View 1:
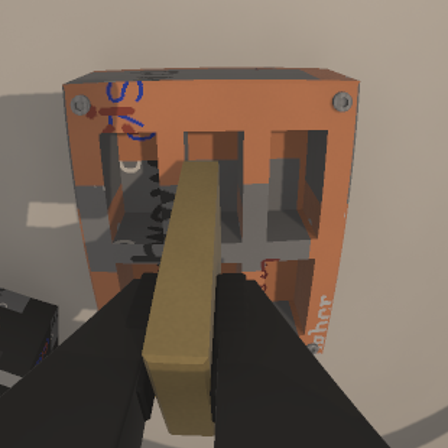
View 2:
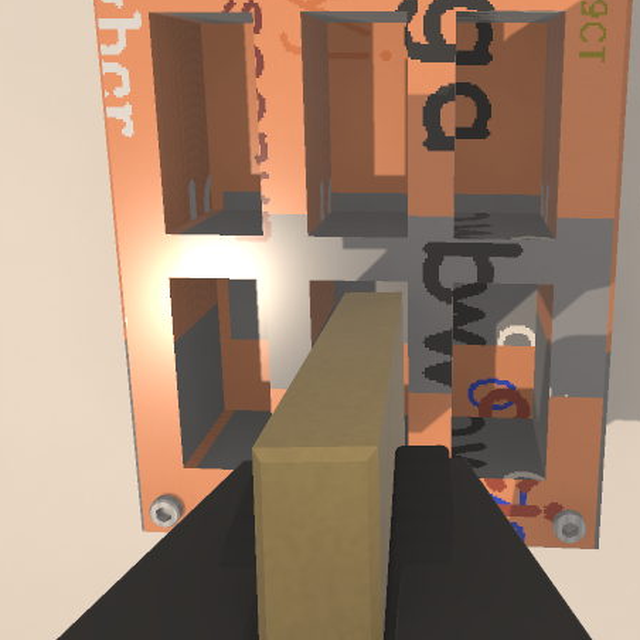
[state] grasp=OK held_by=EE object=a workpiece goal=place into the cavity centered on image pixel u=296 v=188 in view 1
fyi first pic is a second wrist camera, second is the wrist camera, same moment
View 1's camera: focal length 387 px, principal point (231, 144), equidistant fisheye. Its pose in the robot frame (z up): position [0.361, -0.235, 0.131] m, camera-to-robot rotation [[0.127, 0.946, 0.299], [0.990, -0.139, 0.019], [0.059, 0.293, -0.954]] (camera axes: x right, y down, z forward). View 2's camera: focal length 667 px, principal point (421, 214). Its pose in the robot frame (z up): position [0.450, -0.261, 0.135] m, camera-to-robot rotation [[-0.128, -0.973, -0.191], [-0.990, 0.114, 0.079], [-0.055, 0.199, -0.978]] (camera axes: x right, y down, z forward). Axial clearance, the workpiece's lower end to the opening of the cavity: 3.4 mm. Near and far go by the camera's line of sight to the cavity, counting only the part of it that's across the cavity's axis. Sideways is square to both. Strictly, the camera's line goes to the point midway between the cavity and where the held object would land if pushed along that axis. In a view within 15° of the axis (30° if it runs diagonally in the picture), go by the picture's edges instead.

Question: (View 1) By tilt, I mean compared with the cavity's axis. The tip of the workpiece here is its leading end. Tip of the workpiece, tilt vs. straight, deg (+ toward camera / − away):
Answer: 6°
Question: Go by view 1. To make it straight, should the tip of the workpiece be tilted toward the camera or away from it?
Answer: The tip should be tilted 6° away from the camera.
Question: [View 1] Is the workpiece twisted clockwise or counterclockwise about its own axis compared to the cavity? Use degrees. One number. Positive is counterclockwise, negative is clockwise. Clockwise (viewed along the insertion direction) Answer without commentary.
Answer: 1
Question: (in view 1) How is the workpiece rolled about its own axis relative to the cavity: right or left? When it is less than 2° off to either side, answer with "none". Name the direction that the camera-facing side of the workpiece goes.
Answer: none
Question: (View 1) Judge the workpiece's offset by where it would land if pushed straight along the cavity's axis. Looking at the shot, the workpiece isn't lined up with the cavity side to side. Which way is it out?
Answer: Left
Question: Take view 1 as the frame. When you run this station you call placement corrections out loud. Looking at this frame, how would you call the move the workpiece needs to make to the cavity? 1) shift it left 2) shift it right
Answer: 2
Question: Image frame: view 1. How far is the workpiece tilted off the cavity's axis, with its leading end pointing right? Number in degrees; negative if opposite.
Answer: 5
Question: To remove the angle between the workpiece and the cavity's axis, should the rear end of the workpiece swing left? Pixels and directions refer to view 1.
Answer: no
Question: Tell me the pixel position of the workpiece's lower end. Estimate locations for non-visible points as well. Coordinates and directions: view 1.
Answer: (203, 204)
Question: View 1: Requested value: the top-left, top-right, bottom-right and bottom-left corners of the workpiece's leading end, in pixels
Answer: (186, 162), (215, 162), (218, 241), (193, 241)
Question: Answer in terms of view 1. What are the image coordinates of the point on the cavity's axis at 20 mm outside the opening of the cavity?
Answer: (314, 222)
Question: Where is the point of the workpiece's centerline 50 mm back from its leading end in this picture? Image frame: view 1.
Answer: (188, 362)
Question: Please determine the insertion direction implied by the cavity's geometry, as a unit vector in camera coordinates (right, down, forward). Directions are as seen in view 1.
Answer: [-0.06, -0.29, 0.95]
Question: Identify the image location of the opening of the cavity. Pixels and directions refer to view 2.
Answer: (222, 376)
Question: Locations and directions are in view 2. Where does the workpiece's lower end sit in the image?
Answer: (375, 376)
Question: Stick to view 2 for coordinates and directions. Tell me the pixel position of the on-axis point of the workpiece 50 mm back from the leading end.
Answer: (334, 564)
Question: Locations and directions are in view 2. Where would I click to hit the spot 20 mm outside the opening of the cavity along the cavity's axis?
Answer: (172, 440)
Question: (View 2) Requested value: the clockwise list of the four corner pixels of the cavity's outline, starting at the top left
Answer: (168, 277), (265, 279), (274, 471), (183, 468)
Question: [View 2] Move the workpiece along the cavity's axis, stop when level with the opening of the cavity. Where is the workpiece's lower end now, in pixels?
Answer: (378, 366)
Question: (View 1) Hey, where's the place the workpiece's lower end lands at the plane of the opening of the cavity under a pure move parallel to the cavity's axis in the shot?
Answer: (203, 199)
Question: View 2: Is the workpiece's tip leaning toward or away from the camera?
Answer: It's leaning away from the camera.
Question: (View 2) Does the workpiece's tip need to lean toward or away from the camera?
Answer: It needs to lean toward the camera.
